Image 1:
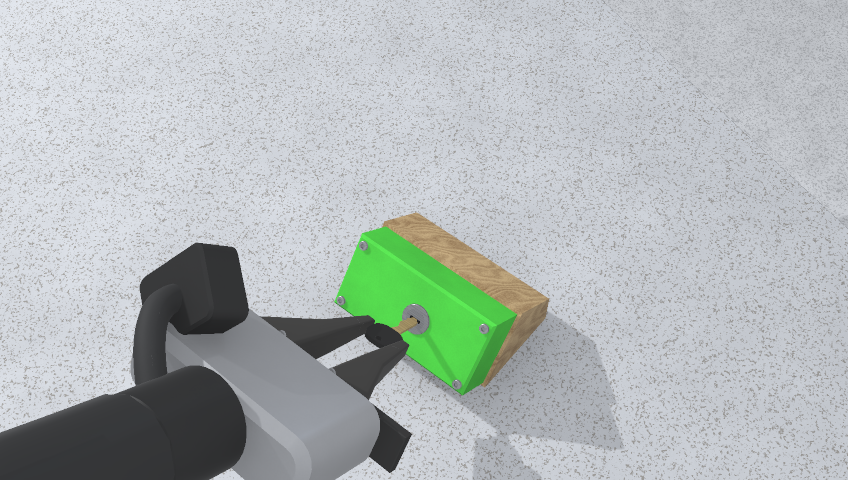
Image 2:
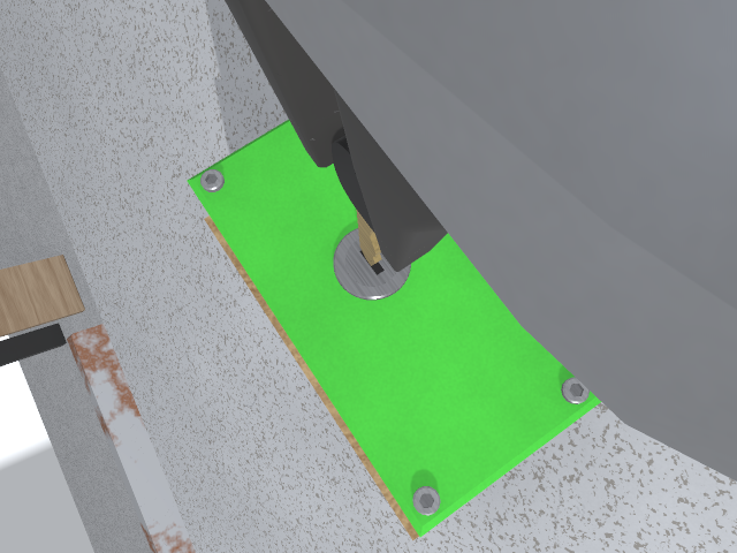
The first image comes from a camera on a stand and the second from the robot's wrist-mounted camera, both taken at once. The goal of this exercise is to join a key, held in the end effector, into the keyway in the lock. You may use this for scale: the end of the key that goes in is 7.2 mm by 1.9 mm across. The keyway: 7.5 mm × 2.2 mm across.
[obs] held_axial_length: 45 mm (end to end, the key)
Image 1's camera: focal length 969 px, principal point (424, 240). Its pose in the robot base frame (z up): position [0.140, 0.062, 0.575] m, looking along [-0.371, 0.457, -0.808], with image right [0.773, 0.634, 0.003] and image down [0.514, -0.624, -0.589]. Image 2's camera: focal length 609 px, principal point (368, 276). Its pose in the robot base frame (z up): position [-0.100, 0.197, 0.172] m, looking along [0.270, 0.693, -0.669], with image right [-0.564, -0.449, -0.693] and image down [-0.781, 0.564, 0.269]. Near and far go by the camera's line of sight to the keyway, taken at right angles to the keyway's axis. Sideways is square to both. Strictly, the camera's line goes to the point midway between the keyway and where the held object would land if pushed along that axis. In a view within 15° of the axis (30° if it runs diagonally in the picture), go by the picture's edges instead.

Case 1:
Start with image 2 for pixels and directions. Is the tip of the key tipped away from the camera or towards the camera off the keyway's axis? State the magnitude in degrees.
Towards, 3 degrees
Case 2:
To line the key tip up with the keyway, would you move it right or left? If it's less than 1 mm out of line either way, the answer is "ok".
ok
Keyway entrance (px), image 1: (414, 319)
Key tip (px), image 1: (414, 319)
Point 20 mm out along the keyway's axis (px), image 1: (397, 327)
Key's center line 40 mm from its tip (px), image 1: (379, 339)
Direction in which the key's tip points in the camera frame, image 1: [0.50, -0.22, 0.84]
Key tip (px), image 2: (371, 260)
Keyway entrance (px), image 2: (372, 260)
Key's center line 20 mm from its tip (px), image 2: (370, 225)
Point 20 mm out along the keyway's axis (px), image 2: (369, 229)
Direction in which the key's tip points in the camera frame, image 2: [0.02, 0.35, 0.94]
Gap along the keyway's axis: 0 mm
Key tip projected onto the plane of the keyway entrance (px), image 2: (371, 261)
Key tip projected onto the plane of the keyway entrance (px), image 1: (414, 319)
